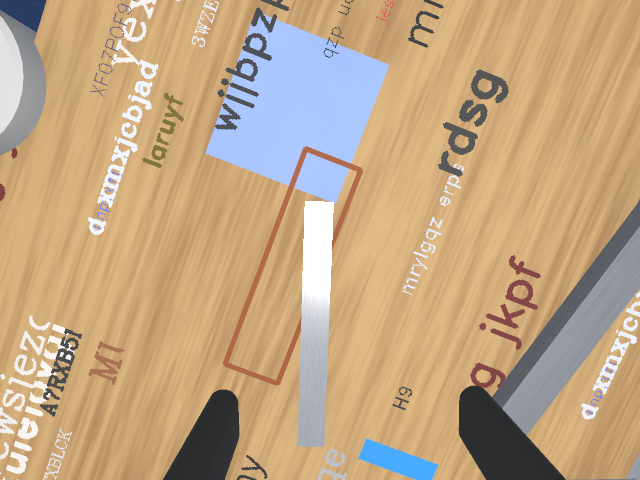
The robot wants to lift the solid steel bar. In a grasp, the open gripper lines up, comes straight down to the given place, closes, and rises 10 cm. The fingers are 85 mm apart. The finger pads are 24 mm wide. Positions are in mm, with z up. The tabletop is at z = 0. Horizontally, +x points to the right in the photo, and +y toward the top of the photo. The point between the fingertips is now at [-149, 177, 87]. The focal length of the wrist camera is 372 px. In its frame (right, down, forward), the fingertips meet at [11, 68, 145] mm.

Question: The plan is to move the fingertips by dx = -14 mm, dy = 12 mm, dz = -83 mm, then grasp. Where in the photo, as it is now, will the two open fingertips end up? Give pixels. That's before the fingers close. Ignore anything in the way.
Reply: [245, 322] and [384, 320]

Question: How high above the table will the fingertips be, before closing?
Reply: 4 mm

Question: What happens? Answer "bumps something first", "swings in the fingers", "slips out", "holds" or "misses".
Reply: holds
